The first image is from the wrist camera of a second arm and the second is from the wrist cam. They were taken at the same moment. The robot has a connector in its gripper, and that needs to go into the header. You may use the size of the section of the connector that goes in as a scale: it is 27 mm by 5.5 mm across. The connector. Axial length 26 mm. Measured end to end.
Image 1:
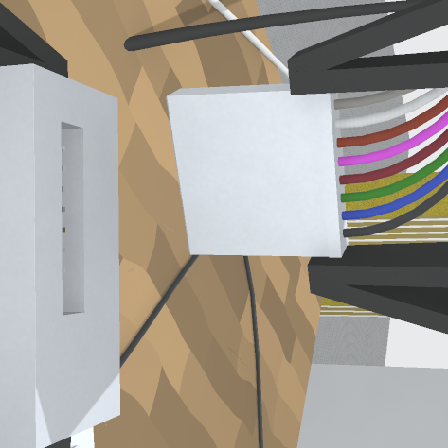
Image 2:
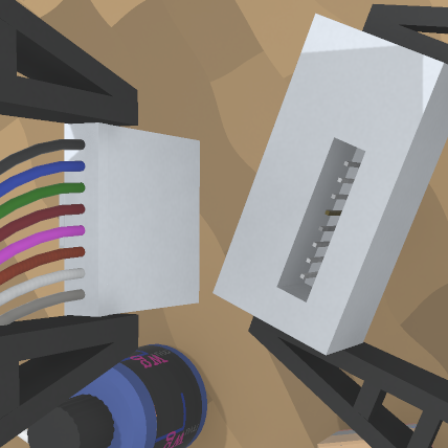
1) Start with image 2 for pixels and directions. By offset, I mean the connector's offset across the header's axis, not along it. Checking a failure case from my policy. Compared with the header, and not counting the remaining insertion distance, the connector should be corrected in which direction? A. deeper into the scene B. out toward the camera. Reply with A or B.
B
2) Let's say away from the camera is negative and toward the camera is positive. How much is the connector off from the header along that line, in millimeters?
-20.1 mm
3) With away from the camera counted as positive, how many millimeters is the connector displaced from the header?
20.1 mm
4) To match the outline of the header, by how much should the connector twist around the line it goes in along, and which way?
Clockwise, 23.2°.
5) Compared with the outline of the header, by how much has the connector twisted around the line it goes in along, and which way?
Anticlockwise, 23.2°.
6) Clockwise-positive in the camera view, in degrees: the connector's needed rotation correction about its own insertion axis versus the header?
23.2°
